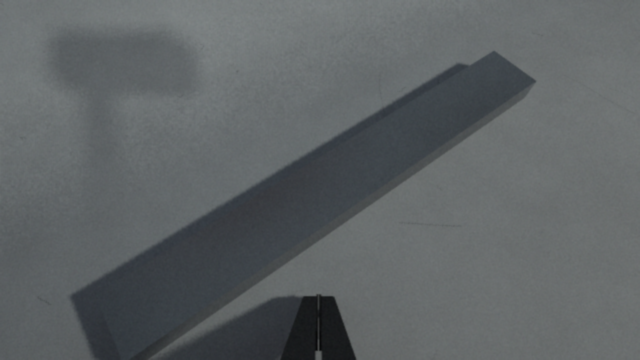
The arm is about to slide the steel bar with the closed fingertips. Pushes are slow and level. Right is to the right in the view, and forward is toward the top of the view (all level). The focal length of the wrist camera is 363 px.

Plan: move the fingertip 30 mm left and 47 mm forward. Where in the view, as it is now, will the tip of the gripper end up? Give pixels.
(252, 195)

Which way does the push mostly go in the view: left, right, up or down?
up

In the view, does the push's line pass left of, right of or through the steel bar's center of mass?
Left of it

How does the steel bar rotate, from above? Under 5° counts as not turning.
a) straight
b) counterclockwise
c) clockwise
c
